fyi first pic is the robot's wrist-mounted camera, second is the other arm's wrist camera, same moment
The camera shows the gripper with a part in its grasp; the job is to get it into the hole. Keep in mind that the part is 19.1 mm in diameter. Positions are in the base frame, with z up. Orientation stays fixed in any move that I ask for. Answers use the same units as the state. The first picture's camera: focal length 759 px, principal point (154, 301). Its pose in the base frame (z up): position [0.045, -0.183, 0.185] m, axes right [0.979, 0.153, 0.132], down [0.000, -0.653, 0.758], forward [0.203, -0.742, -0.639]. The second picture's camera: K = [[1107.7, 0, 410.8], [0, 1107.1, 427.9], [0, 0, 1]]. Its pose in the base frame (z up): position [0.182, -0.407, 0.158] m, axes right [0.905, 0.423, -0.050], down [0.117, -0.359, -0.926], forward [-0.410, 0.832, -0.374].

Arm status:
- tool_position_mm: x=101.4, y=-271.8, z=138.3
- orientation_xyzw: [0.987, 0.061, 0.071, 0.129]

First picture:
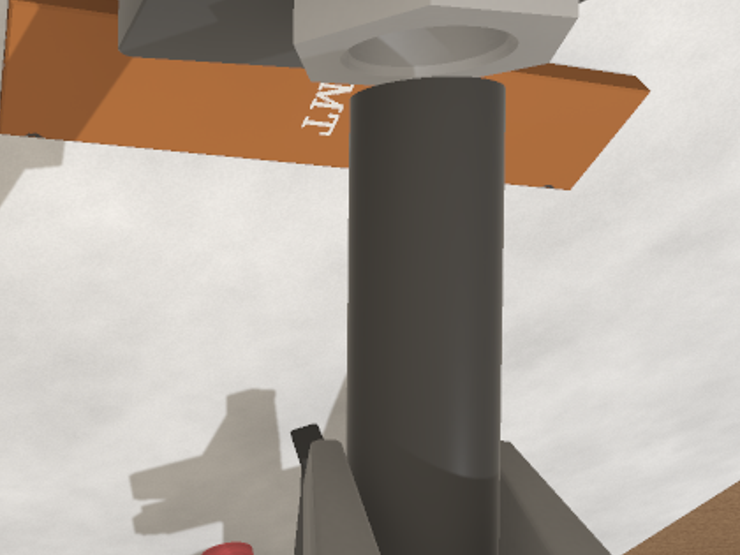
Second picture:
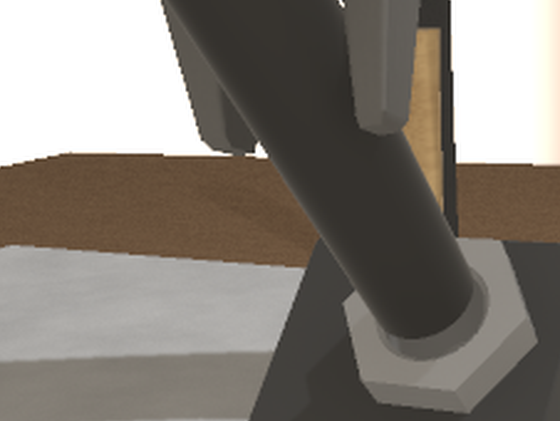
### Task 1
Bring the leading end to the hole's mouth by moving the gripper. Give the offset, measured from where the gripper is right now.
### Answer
x=0.0, y=3.7, z=-4.1
